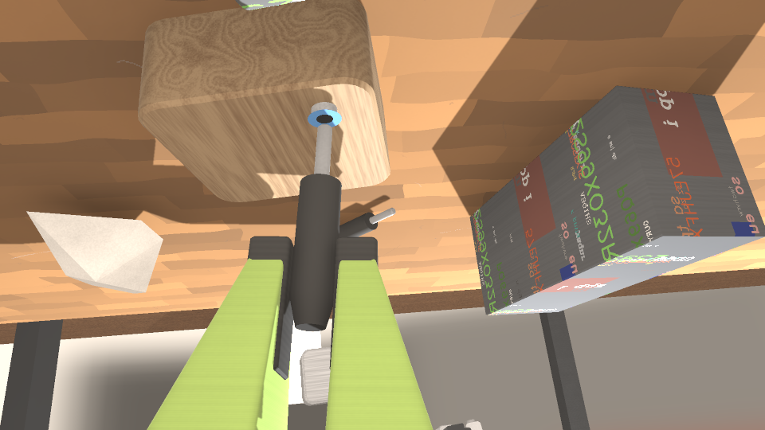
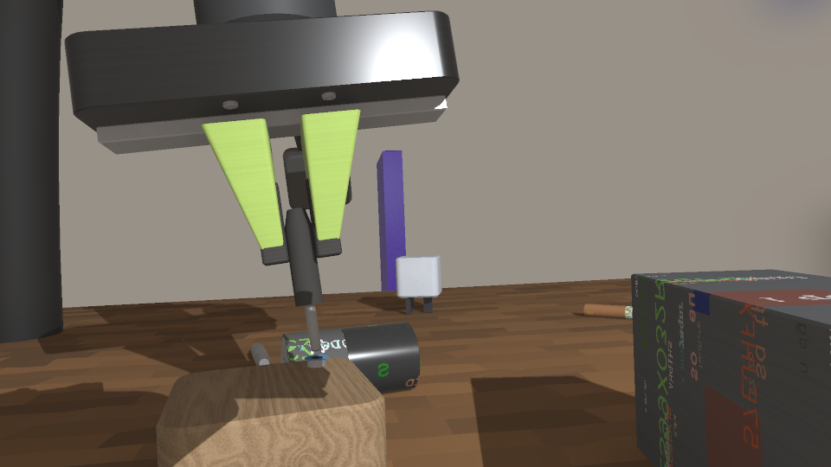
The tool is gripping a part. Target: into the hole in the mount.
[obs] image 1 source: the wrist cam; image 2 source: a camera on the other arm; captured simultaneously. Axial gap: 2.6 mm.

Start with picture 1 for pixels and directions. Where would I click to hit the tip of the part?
[325, 127]
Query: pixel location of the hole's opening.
[324, 119]
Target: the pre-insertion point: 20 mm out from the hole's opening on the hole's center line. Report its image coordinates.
[328, 185]
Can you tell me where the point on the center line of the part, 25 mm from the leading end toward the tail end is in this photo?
[319, 208]
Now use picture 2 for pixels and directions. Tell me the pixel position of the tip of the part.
[316, 350]
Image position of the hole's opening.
[316, 357]
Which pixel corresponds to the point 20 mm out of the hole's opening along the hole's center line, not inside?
[314, 305]
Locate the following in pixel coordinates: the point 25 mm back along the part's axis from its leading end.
[306, 286]
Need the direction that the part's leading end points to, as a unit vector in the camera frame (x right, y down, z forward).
[0.15, 0.99, -0.06]
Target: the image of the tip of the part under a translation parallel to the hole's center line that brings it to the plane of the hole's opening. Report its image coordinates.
[316, 357]
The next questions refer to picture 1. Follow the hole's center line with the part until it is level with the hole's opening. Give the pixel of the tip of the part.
[324, 119]
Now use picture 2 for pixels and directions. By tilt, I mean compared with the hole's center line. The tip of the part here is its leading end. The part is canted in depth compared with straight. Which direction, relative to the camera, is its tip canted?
Toward the camera
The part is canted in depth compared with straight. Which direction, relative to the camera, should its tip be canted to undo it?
Away from the camera
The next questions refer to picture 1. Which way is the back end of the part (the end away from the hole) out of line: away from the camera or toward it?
Toward it
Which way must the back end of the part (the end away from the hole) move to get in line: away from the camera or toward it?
Away from the camera
